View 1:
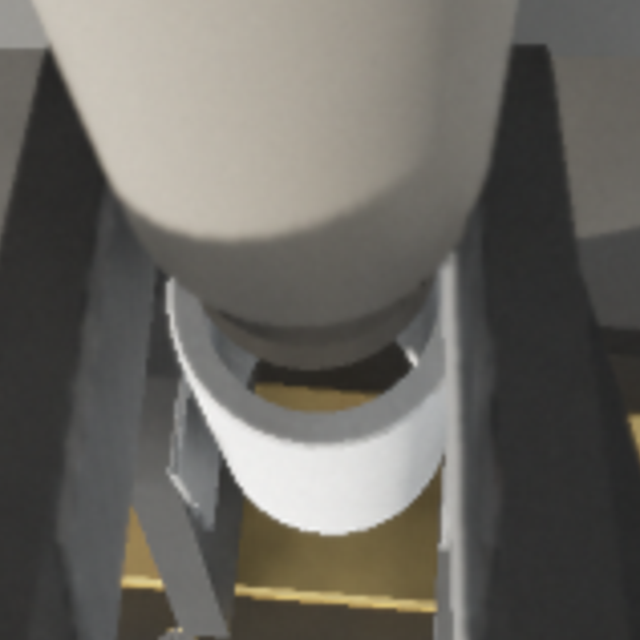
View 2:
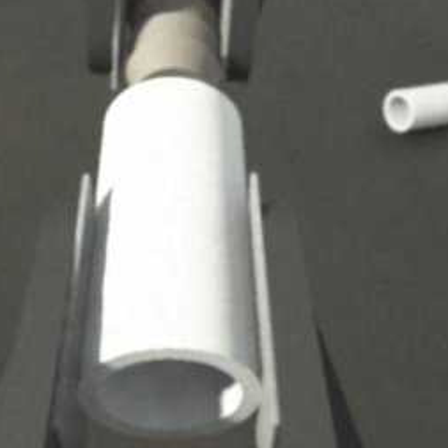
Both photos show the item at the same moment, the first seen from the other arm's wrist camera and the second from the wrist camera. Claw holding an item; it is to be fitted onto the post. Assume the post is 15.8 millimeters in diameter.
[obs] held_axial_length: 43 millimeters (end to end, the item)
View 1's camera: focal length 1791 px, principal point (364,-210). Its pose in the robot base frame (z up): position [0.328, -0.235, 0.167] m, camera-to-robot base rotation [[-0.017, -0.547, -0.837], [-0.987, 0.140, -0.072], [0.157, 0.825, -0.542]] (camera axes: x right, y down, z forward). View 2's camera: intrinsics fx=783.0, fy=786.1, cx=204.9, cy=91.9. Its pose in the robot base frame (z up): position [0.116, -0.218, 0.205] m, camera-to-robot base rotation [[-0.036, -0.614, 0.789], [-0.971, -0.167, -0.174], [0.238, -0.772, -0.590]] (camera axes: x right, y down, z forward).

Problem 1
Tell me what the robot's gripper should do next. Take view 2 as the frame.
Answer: It's lined up and straight, so slide it straight on.
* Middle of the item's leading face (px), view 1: (320,289)
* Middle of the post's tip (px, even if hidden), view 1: (316,263)
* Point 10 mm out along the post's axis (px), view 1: (320,300)
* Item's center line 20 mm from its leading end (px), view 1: (327,352)
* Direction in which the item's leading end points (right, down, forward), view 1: [-0.01, -0.49, -0.87]
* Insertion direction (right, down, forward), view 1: [-0.01, -0.49, -0.87]
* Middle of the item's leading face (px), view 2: (173,128)
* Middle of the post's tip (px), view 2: (173,97)
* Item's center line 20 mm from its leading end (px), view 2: (172,232)
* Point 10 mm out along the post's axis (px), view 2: (172,142)
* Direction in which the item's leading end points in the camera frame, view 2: [-0.02, -0.66, 0.75]
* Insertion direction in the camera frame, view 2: [-0.02, -0.66, 0.75]
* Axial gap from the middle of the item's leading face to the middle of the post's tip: 7.0 mm
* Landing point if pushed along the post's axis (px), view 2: (174,97)
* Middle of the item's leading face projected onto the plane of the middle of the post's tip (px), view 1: (317,262)
